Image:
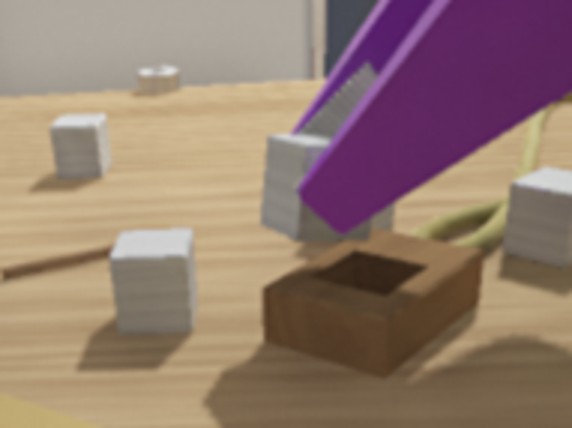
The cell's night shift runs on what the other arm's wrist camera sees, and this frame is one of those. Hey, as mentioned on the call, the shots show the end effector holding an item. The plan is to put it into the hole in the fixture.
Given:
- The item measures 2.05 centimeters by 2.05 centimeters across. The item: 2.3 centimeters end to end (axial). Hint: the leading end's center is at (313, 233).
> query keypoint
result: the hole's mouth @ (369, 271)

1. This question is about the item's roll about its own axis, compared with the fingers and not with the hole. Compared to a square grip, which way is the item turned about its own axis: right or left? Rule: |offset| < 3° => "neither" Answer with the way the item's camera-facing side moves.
right
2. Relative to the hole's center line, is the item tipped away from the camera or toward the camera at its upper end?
away
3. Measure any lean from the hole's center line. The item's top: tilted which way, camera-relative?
Away from the camera.
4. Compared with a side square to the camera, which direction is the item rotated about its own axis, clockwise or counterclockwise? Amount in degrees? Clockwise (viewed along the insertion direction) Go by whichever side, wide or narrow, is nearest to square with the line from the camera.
30° counterclockwise
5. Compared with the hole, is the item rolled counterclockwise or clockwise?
clockwise
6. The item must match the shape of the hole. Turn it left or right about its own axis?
right
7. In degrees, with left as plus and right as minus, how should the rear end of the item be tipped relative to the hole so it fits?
+6°
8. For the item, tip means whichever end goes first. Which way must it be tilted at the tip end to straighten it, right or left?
right
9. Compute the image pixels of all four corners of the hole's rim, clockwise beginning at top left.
(308, 277), (355, 249), (430, 266), (385, 296)
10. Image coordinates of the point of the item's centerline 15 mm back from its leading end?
(319, 173)
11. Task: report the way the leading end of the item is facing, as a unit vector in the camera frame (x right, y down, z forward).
[-0.07, 0.93, 0.37]
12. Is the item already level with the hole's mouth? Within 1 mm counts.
no
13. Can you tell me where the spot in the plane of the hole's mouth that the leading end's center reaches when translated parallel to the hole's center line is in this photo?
(313, 274)
